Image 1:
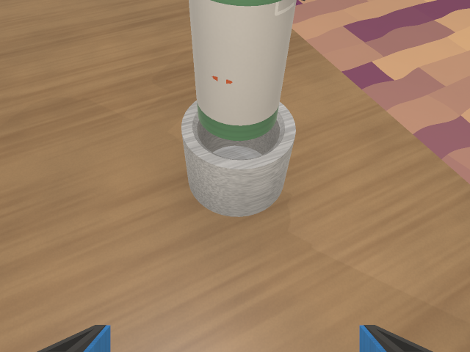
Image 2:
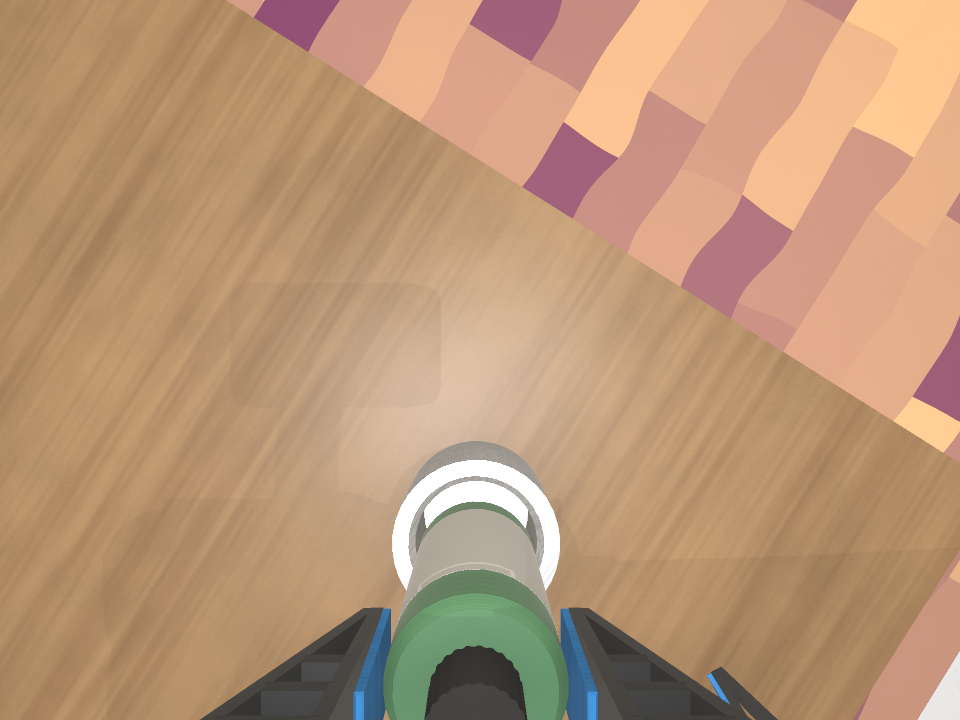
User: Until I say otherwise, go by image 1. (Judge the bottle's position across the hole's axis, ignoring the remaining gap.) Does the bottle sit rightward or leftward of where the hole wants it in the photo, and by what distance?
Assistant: Leftward, 0.7 mm
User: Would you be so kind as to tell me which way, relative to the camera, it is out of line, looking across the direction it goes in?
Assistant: Toward the camera
